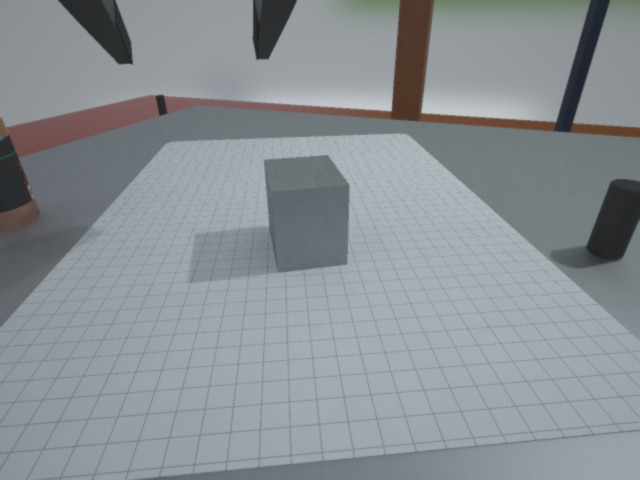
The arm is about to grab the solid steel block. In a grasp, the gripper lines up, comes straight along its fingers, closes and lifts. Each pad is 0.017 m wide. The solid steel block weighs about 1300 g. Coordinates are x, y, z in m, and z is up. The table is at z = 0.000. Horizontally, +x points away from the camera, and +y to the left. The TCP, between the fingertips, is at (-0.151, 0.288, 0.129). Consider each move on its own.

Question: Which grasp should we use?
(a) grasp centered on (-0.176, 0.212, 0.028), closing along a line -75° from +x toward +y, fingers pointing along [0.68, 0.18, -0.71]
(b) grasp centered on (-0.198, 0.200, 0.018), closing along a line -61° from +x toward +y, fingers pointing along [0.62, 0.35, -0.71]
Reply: (a)
